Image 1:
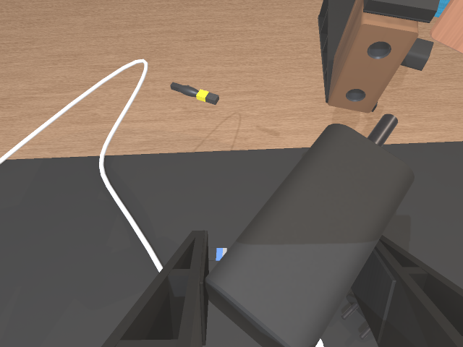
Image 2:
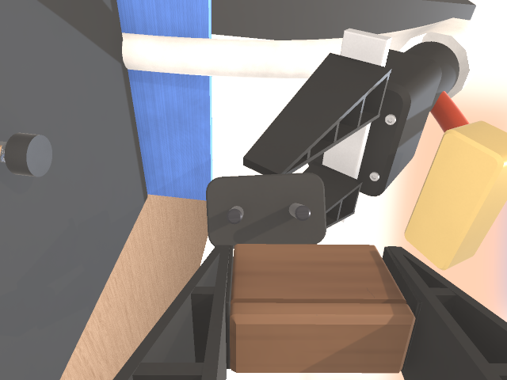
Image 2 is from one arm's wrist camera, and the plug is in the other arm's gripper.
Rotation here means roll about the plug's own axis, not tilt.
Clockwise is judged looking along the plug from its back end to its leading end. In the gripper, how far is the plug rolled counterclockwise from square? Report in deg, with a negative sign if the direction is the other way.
-4.0
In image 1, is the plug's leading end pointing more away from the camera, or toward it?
Away
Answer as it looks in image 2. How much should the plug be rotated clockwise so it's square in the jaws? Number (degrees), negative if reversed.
4.0
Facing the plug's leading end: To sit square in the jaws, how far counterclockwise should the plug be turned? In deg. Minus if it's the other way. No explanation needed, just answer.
-4.0
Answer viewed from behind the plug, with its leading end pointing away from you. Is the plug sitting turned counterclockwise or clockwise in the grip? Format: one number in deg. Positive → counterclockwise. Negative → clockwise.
-4.0
